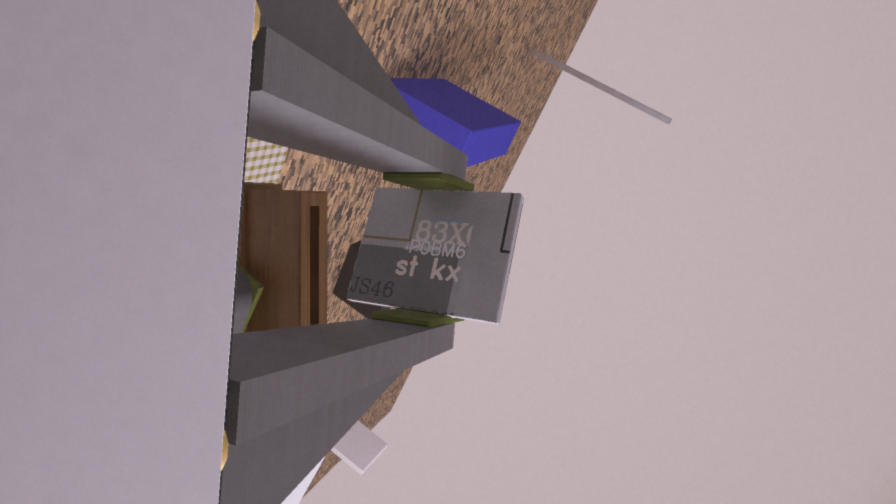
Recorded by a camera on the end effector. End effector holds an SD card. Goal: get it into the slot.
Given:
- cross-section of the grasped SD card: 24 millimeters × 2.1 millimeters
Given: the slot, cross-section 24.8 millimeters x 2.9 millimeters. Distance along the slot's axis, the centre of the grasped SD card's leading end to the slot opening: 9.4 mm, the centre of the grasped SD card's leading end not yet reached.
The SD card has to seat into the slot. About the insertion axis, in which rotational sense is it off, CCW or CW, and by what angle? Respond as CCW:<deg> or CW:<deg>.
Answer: CW:22

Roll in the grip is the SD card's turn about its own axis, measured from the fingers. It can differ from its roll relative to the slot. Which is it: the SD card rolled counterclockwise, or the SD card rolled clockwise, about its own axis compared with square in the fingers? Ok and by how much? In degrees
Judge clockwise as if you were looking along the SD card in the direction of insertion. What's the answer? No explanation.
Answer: clockwise, 16°

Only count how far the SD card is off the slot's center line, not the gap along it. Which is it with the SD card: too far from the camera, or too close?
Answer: Too far from the camera, 3 mm.

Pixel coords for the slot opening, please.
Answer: (314, 266)

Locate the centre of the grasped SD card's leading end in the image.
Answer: (363, 243)

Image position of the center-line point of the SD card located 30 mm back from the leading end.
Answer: (500, 256)

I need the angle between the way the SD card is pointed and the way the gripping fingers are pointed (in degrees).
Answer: 89°

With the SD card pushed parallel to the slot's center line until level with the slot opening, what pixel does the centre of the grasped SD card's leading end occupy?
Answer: (326, 240)

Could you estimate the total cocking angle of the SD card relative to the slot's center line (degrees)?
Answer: 1°
